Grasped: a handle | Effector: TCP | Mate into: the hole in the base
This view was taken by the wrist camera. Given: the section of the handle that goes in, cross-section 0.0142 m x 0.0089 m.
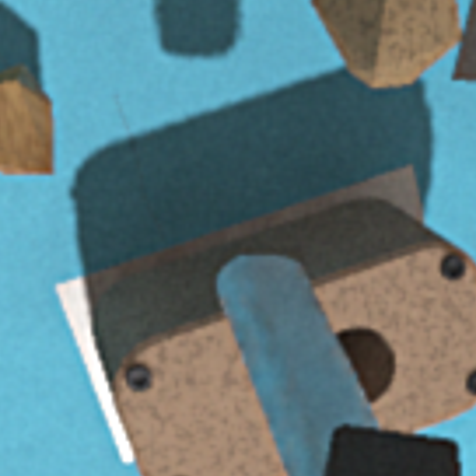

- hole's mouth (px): (340, 373)
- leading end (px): (255, 270)
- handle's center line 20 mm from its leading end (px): (286, 341)
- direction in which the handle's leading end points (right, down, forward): [-0.28, -0.67, 0.69]
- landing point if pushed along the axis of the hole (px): (246, 258)
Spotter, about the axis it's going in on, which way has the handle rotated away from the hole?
Clockwise
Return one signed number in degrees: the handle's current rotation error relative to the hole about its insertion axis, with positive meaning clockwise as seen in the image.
20
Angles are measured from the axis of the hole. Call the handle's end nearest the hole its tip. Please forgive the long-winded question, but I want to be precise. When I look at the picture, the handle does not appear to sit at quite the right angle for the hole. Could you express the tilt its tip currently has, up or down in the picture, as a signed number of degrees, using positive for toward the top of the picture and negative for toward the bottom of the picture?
+16°
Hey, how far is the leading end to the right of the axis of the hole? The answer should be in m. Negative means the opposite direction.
-0.0157
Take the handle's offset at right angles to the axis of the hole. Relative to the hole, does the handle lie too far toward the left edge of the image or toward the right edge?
It lies too far toward the left edge.
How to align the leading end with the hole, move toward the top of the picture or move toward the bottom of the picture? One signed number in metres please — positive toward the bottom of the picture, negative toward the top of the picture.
0.0209
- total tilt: 16°
